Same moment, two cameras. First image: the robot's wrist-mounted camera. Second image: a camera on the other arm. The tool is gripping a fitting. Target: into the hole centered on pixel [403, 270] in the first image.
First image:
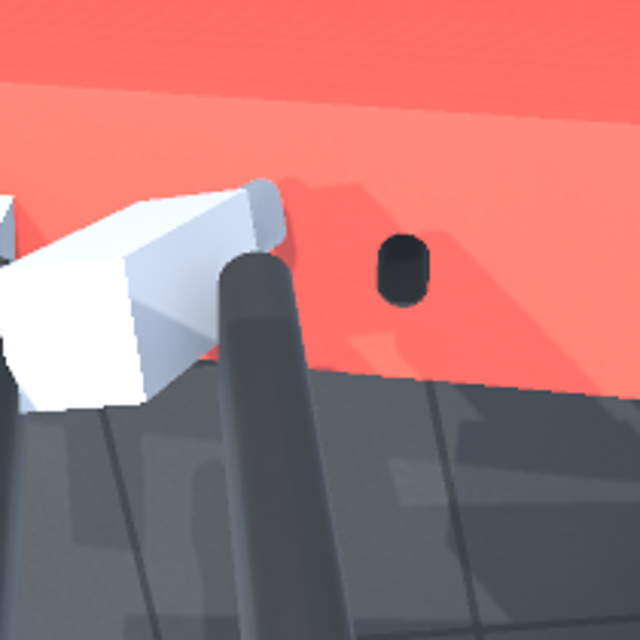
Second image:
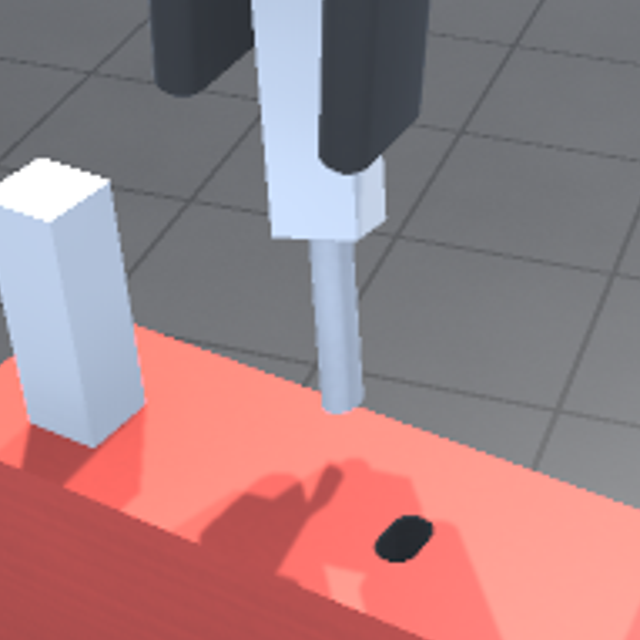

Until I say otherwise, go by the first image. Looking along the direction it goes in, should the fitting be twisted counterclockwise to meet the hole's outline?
No.
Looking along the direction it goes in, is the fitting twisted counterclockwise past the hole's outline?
Yes.
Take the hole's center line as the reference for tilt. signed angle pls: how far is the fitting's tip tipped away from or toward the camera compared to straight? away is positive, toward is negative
+14.3°
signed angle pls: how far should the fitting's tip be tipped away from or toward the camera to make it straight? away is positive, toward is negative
-14.3°
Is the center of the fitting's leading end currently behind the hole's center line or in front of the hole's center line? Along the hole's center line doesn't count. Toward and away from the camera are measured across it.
in front
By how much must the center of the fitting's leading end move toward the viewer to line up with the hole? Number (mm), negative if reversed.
-5.6
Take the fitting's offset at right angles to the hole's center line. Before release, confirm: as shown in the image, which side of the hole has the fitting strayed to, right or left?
Left
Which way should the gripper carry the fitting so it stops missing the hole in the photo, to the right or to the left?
It should carry it to the right.
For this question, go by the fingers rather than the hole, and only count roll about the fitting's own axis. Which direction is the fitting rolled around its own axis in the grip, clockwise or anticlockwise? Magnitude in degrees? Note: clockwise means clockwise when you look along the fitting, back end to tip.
8.9 deg anticlockwise
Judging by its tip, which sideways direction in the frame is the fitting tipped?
Right
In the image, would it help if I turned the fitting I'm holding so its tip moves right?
No
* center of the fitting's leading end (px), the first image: (265, 212)
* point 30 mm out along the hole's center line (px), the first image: (398, 532)
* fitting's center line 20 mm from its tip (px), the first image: (171, 271)
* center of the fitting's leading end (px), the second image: (343, 404)
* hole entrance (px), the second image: (404, 538)
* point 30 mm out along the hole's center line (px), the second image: (393, 200)
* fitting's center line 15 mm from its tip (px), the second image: (329, 218)
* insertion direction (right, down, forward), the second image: [-0.03, 0.76, 0.65]
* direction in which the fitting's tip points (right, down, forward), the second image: [0.02, 0.92, 0.38]
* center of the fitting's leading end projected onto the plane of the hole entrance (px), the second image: (346, 455)
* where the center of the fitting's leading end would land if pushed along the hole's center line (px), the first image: (271, 179)
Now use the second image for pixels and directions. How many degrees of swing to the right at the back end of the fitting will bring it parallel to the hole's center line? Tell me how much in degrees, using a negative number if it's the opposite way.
1.1
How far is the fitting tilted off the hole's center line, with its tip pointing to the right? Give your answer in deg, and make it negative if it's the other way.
1.1
